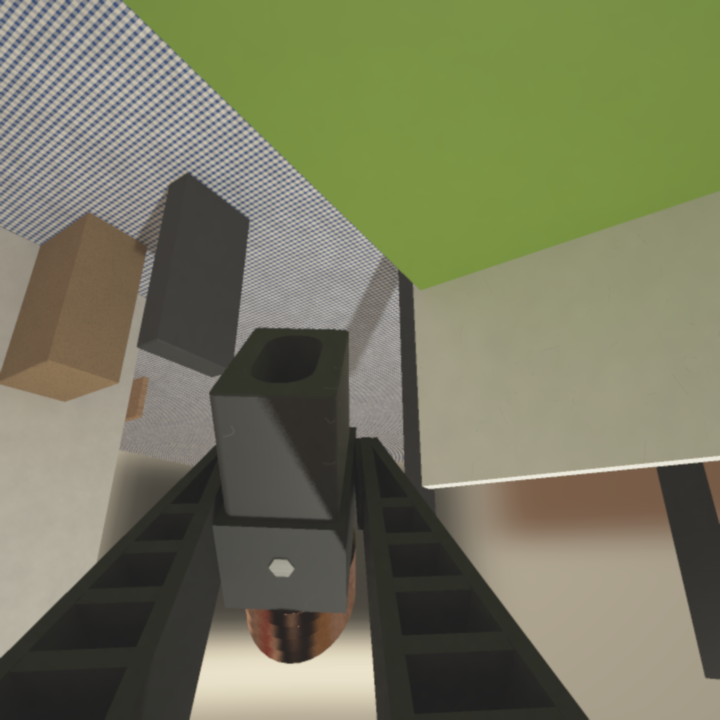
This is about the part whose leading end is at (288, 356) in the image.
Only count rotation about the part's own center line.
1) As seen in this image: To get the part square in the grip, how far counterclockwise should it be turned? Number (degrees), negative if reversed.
6
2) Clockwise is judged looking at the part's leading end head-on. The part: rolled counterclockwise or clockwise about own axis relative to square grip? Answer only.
clockwise
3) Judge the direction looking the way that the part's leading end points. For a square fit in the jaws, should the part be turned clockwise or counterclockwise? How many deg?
clockwise, 6°
